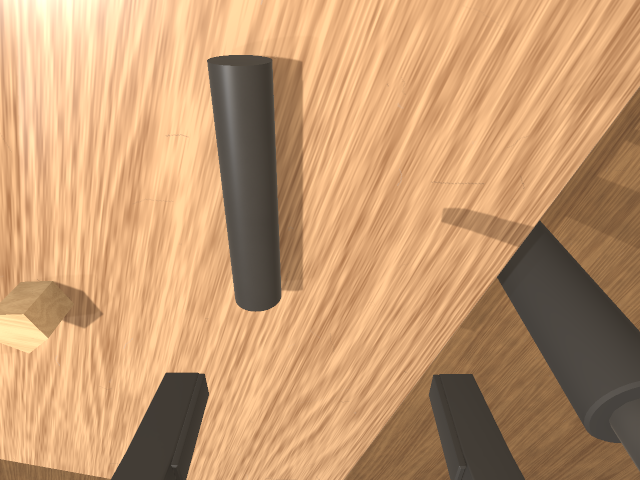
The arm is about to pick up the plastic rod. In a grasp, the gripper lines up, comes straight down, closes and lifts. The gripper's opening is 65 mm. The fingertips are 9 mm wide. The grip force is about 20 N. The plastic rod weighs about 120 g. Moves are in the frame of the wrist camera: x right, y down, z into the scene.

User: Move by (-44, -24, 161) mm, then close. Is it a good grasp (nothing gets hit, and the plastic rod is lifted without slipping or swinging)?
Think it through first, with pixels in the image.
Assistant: Open fingertips: (208, 266) and (303, 266)
Their height above the table: 14 mm
Way in: clear.
The fingers overlap it by 18 mm from their tips.
Width at the pads: 32 mm
Once gripped, the pads press on it head-on.
Weight: about 120 g
Center of mass: (250, 197), 53 mm horizontally from the middle of where it's gripped
The pads can hold that.
Answer: Yes

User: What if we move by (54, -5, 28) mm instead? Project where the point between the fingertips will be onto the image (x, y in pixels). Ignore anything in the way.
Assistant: (471, 343)

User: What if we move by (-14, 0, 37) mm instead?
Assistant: (281, 349)
